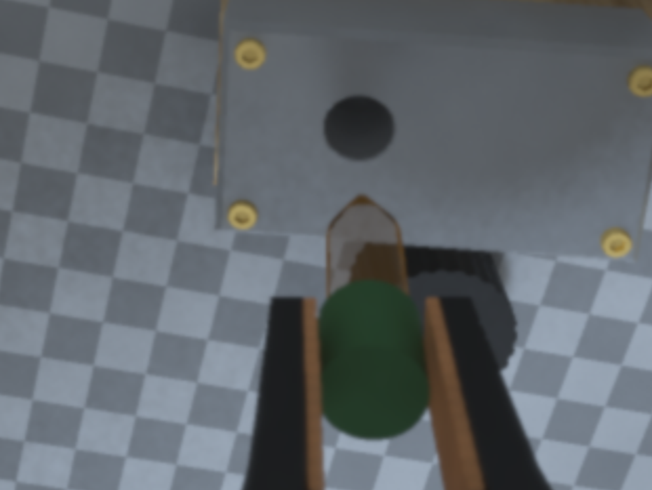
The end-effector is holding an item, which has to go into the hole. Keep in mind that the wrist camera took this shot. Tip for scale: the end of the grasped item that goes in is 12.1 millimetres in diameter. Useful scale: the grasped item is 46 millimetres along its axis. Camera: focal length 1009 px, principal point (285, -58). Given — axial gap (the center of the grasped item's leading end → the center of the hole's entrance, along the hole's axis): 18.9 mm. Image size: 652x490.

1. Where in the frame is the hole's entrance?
(358, 128)
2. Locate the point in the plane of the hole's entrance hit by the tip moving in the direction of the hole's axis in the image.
(359, 148)
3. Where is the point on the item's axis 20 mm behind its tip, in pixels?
(365, 271)
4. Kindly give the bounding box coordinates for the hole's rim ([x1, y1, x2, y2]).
[323, 96, 394, 160]
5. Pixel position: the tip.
(361, 202)
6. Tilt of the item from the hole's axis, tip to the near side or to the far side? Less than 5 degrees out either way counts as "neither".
neither
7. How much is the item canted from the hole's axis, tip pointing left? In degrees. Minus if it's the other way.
0
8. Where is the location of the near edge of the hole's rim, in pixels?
(357, 96)
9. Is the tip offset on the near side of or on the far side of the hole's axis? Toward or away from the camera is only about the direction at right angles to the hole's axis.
Far side
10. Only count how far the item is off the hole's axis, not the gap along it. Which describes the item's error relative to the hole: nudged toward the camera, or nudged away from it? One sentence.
It's nudged away from the camera.
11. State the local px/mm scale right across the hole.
5.3
